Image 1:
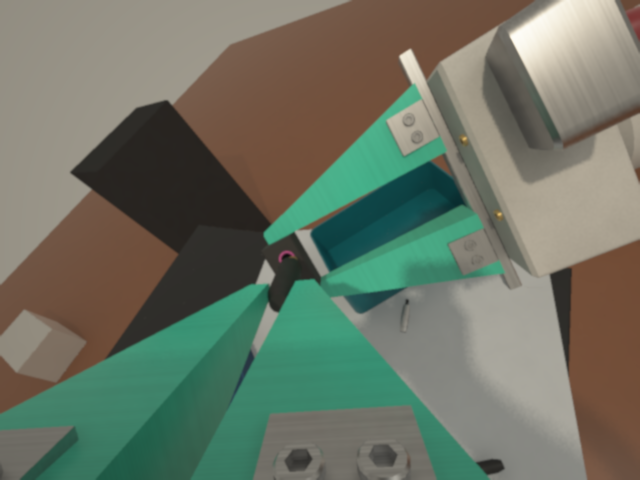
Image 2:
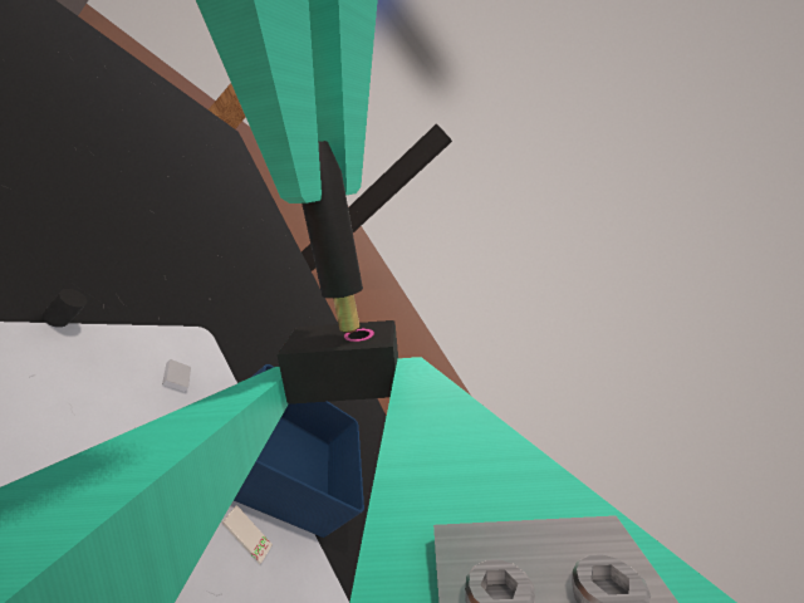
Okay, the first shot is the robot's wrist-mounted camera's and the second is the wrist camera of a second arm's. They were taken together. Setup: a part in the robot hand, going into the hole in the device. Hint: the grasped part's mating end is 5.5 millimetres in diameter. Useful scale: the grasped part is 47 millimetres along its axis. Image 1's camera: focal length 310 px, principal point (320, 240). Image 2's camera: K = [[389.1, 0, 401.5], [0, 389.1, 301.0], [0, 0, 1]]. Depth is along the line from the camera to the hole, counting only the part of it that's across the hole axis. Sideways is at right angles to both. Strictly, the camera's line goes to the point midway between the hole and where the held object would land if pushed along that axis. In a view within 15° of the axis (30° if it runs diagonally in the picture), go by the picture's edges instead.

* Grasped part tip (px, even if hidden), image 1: (292, 260)
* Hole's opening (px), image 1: (287, 258)
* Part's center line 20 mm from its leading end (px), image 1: (288, 275)
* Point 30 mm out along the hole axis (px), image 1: (277, 277)
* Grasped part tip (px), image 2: (350, 330)
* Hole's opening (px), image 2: (359, 334)
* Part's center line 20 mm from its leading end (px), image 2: (335, 258)
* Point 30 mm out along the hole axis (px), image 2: (345, 227)
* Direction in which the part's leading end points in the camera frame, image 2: [0.14, 0.94, 0.31]
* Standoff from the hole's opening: 2.8 mm
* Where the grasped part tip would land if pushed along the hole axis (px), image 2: (351, 339)
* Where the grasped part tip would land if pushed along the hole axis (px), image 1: (293, 259)
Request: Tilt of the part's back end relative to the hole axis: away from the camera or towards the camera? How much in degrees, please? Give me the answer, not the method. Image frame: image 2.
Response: 1 degree away
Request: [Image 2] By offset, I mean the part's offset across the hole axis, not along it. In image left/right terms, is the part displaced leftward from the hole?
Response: Yes
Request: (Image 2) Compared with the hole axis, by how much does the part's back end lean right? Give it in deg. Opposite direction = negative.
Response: -3
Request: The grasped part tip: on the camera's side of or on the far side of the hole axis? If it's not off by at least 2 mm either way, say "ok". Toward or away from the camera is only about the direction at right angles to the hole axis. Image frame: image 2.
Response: Camera's side
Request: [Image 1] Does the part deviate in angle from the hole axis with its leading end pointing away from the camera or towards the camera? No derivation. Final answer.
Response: Towards
